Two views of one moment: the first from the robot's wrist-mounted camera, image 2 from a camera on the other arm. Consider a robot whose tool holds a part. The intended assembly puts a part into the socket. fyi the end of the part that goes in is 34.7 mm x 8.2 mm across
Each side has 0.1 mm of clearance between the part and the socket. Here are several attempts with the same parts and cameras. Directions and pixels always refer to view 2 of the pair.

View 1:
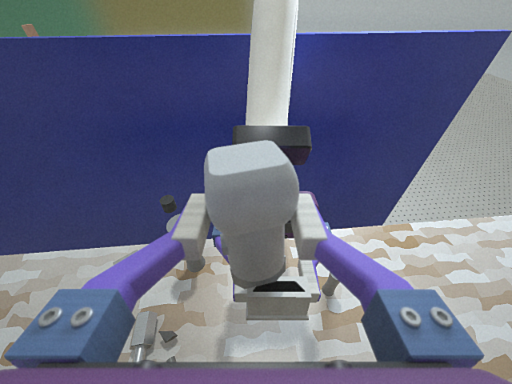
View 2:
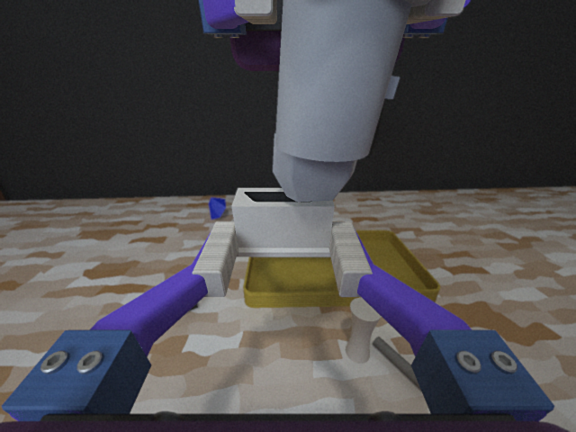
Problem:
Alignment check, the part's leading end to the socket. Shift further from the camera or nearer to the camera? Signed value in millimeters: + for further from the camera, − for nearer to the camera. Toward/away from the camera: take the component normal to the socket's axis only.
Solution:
2
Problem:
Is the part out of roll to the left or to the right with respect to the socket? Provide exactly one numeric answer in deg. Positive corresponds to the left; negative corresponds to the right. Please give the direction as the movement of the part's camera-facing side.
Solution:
-12
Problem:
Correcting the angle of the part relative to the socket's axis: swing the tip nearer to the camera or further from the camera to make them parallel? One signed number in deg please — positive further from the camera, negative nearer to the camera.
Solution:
0
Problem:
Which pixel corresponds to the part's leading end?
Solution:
[313, 197]

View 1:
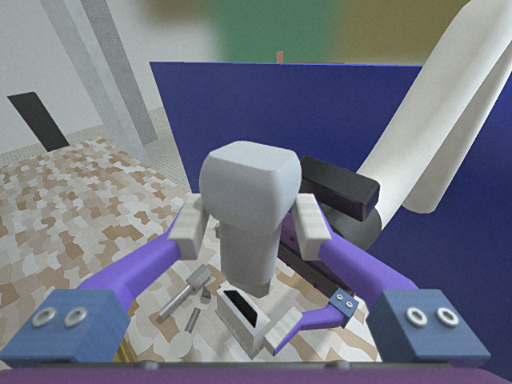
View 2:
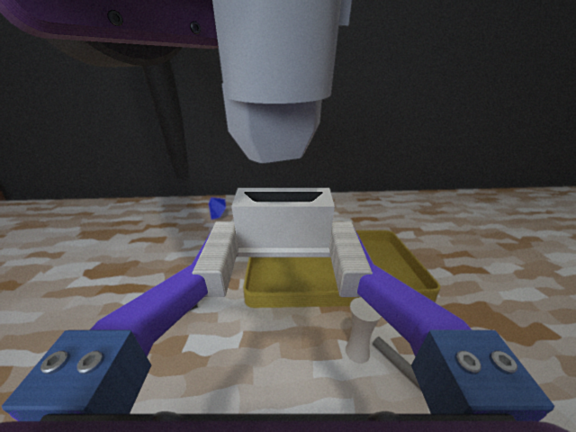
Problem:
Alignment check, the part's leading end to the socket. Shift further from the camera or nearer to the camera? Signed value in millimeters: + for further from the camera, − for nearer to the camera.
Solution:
2
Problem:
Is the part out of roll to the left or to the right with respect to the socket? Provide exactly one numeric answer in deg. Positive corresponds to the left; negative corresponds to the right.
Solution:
-20
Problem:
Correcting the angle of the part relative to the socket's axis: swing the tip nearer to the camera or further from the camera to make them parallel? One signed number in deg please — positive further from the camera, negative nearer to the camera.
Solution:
-1
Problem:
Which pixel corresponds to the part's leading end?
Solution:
[279, 157]

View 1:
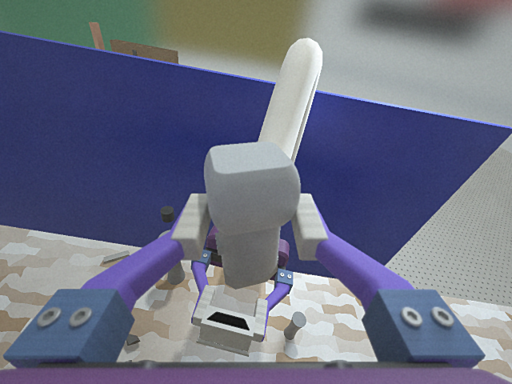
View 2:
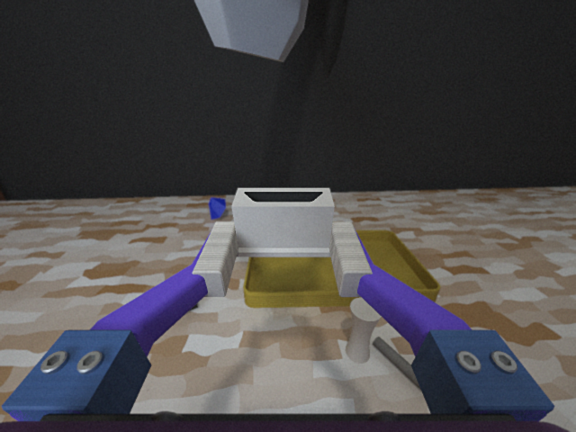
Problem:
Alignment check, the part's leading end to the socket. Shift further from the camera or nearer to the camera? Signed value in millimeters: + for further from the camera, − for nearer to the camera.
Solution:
-2
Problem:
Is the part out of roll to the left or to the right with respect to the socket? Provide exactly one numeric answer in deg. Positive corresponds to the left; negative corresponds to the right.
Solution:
-24
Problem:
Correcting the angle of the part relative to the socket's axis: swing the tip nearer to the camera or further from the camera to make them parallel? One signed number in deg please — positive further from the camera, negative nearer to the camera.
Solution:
5
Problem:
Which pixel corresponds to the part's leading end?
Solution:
[253, 54]

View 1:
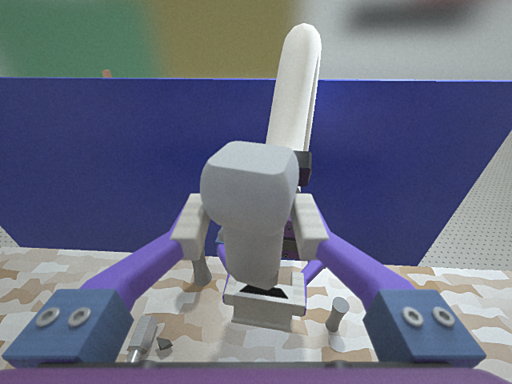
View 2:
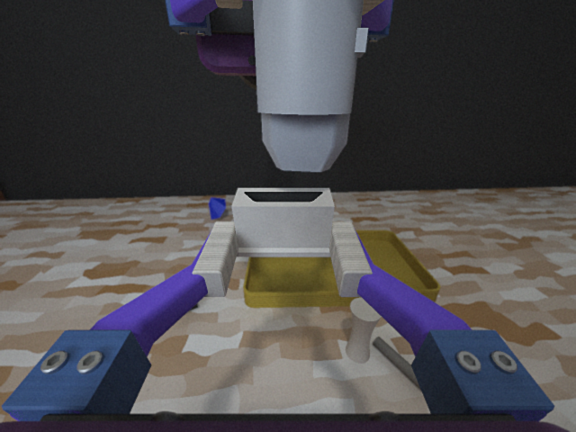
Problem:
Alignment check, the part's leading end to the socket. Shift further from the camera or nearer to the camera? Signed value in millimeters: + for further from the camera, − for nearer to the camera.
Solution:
-4
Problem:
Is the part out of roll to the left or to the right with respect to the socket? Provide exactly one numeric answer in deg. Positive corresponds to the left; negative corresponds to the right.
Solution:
9
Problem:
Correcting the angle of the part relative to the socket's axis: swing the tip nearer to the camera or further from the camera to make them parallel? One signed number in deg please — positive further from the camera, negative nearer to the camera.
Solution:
9
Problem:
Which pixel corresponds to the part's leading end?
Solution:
[302, 169]

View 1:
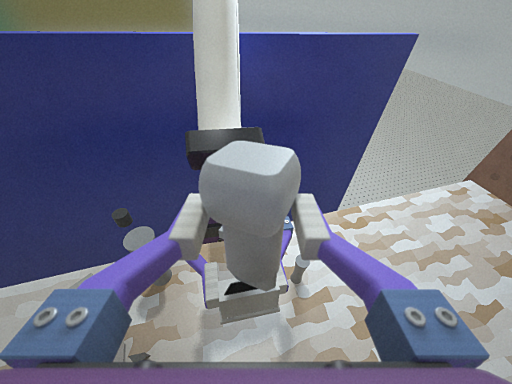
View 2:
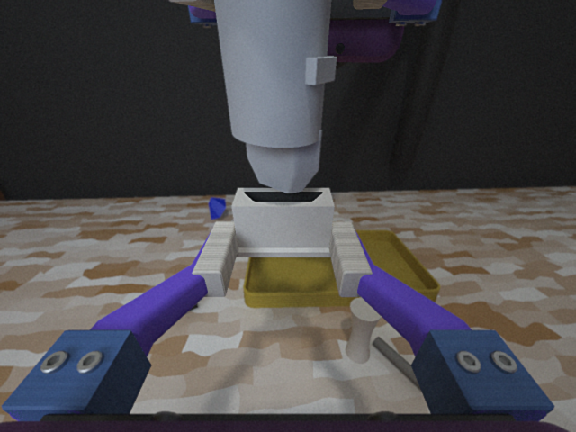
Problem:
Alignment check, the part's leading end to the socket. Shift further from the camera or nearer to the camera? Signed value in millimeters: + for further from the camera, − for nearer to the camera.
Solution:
-1
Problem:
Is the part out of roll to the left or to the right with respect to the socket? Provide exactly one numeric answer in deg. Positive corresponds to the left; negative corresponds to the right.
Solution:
36
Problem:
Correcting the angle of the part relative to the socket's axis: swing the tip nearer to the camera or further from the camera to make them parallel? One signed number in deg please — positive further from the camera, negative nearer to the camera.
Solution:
-1
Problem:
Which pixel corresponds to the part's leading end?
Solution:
[276, 185]
